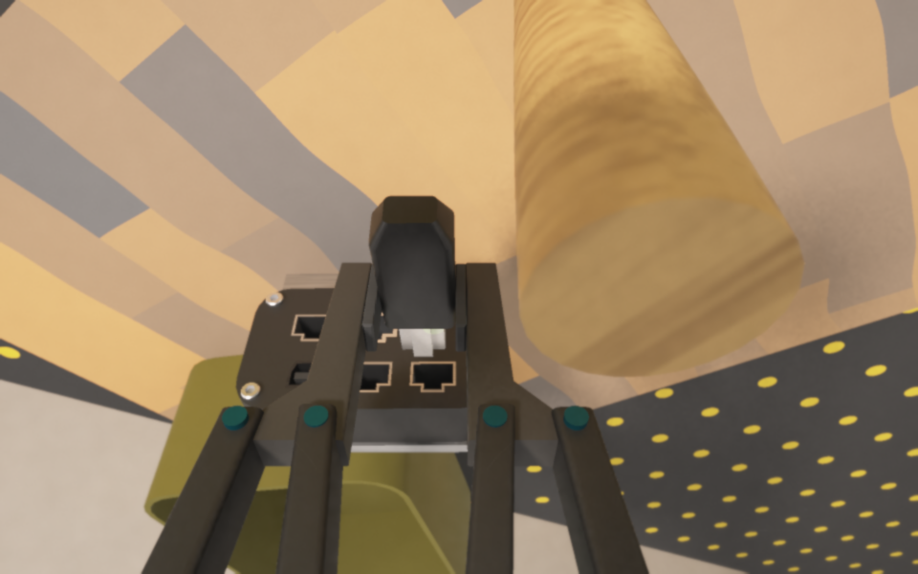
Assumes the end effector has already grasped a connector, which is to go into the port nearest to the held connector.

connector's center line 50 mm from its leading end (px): [411, 218]
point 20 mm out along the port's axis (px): [430, 332]
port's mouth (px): [432, 373]
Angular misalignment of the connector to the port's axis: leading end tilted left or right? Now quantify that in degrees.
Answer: right, 1°
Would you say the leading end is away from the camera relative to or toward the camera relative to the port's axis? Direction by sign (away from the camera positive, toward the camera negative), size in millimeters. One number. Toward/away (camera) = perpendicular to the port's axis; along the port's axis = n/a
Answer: +0.7
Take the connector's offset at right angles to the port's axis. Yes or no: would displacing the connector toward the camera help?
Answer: Yes
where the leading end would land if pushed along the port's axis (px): [426, 372]
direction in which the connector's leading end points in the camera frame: [0.01, 0.58, 0.82]
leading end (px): [424, 339]
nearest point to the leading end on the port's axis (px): [430, 340]
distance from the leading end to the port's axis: 1.9 mm
